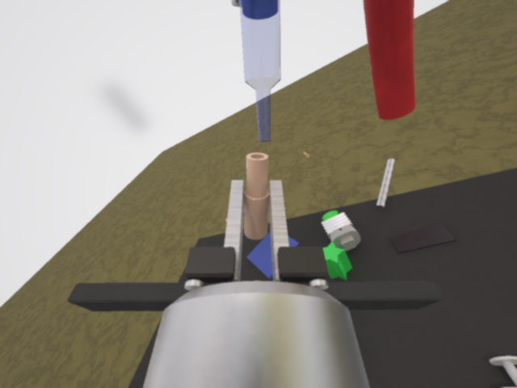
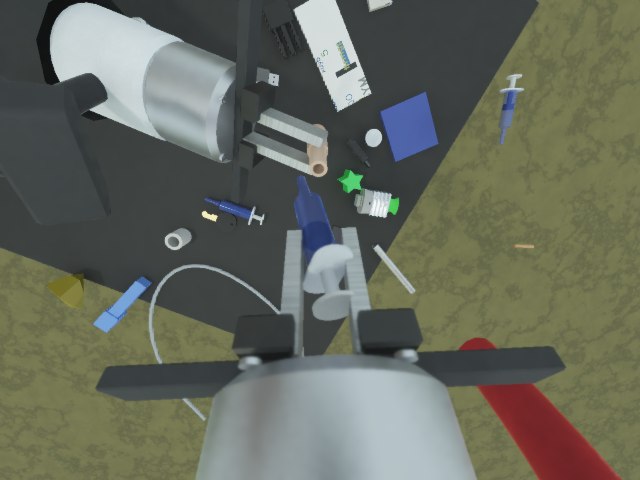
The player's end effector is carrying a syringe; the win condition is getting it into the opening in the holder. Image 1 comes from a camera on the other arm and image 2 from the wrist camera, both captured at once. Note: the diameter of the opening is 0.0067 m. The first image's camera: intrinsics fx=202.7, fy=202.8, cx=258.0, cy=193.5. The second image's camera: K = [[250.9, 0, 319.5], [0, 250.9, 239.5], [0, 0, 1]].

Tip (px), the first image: (264, 141)
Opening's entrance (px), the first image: (257, 156)
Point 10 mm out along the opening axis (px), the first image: (257, 135)
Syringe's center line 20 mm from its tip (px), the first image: (262, 86)
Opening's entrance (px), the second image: (318, 169)
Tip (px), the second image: (301, 179)
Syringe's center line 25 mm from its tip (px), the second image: (308, 206)
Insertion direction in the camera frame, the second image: [-0.03, -0.73, 0.68]
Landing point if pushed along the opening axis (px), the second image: (301, 169)
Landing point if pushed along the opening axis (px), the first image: (264, 163)
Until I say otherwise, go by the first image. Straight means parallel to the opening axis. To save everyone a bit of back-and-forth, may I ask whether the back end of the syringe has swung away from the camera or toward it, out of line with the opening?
Away
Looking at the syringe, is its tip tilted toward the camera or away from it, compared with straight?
toward
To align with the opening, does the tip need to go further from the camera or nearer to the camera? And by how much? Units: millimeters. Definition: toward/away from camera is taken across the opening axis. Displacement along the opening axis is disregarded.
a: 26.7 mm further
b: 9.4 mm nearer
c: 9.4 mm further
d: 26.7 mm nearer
c
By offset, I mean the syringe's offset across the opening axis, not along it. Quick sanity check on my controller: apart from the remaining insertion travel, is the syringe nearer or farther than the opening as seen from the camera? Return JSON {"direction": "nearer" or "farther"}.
{"direction": "nearer"}
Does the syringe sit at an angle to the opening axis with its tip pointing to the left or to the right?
Right
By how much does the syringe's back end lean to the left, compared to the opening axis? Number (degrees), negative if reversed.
4
